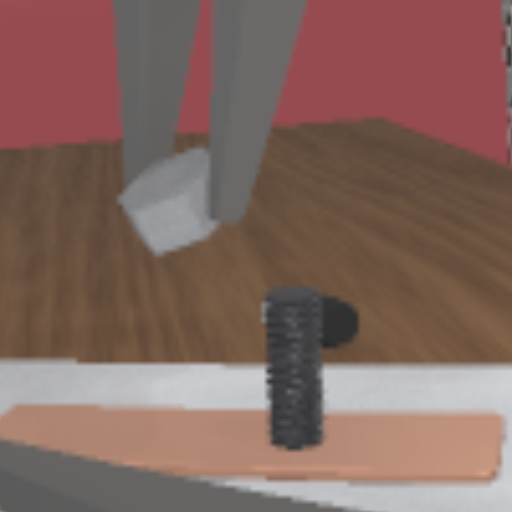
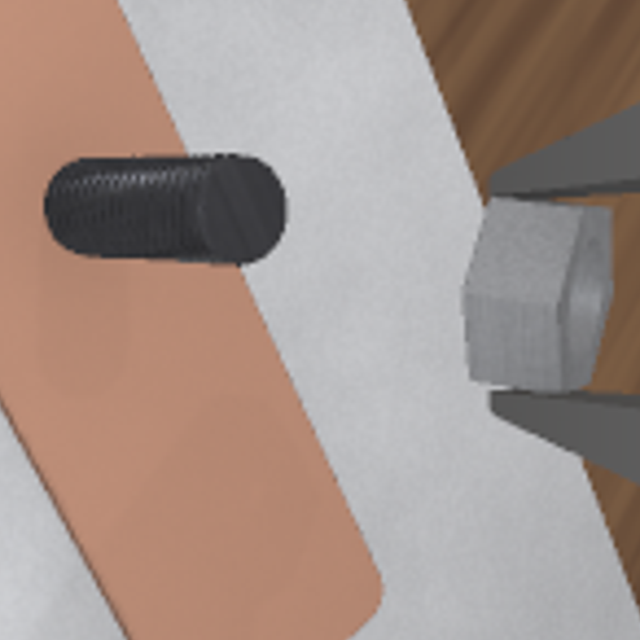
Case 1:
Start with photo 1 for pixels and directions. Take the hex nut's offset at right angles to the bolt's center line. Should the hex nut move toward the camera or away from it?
away

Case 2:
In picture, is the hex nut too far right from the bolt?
No

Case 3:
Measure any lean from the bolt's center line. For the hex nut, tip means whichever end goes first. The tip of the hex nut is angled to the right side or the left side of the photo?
It is angled to the right side.

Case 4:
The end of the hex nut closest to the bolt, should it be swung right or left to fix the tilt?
It should be swung left.

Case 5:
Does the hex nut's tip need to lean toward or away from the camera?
It needs to lean toward the camera.

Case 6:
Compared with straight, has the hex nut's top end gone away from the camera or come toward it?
Toward
